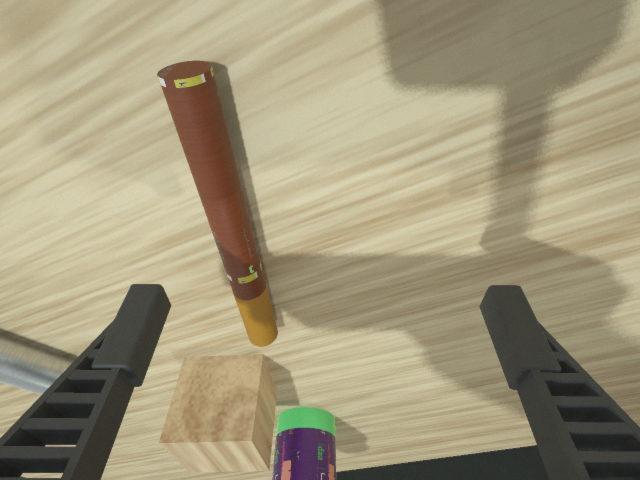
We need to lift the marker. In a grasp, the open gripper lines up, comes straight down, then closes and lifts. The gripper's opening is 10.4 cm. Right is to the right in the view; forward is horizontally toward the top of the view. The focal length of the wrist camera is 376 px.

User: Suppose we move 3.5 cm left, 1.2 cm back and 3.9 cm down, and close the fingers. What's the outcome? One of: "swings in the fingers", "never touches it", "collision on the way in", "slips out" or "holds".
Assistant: holds

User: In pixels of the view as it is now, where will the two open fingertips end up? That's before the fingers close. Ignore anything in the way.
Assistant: (121, 240) and (364, 240)

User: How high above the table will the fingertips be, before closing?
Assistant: 0.7 cm

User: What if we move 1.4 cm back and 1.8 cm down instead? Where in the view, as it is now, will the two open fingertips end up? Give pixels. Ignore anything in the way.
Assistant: (191, 280) and (458, 281)

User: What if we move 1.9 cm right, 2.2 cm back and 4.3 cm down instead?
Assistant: (251, 251) and (481, 251)

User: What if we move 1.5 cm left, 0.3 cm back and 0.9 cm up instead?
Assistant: (113, 324) and (441, 325)

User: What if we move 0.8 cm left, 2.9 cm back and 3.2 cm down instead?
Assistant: (189, 279) and (422, 280)

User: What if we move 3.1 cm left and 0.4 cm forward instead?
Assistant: (69, 286) and (389, 288)

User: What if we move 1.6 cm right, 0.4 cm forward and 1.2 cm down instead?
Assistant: (220, 262) and (521, 263)

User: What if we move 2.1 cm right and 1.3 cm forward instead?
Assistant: (224, 269) and (564, 270)
